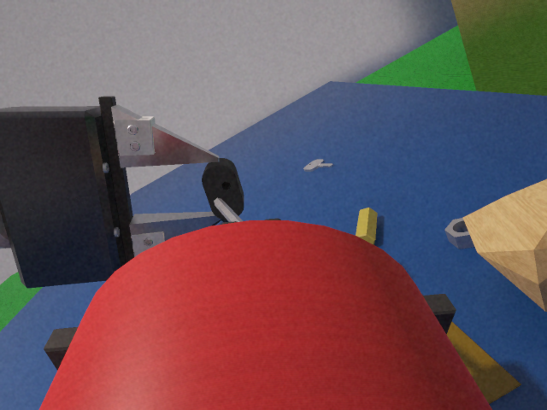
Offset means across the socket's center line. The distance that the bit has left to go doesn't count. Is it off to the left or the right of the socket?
left
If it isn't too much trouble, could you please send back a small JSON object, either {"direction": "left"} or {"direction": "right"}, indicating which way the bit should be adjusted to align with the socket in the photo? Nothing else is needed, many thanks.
{"direction": "right"}
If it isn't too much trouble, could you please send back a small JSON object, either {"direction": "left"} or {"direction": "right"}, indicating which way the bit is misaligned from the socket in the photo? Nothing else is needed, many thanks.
{"direction": "left"}
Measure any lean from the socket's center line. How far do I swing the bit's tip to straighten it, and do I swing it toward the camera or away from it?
7°, toward the camera
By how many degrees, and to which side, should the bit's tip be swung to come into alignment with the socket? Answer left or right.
18 degrees, right
